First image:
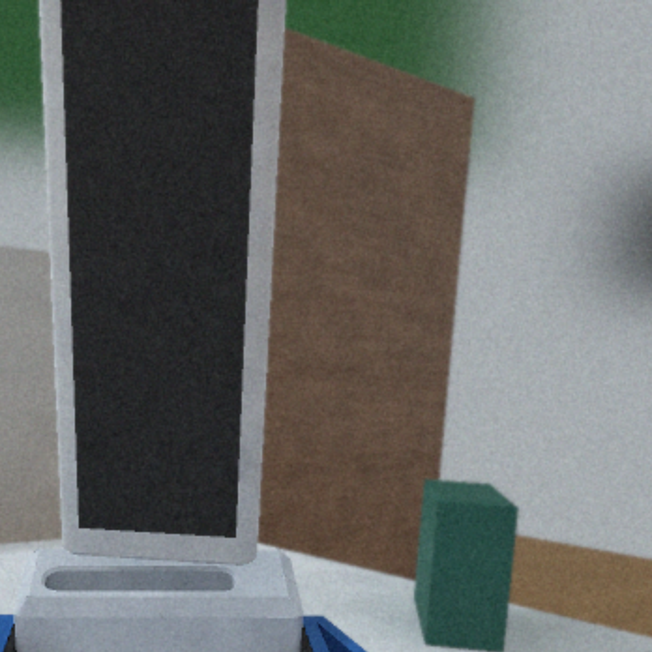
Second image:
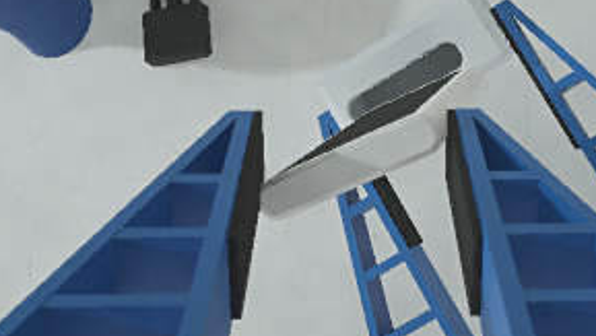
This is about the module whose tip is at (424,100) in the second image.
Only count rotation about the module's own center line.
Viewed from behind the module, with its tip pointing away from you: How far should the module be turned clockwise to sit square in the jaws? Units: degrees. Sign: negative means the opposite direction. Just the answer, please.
24.7
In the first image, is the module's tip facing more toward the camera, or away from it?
away
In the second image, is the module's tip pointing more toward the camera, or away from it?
away
